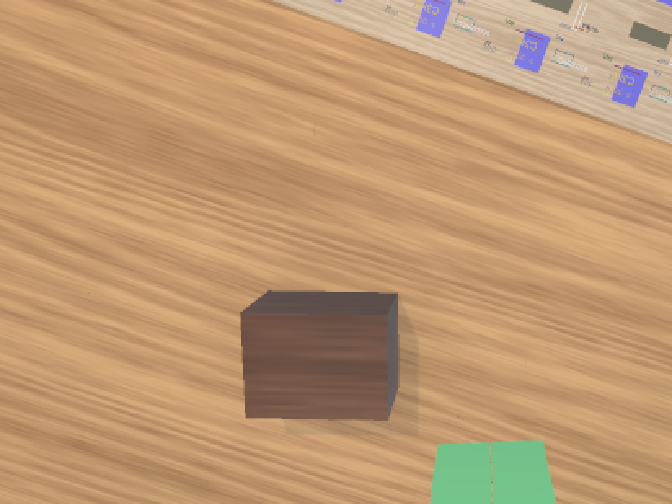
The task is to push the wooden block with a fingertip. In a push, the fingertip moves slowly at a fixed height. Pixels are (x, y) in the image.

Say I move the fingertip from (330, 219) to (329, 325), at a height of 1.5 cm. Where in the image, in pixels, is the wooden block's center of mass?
(325, 352)

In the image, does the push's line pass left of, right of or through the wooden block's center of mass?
Through it

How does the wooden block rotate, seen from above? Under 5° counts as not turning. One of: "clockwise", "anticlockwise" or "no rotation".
no rotation
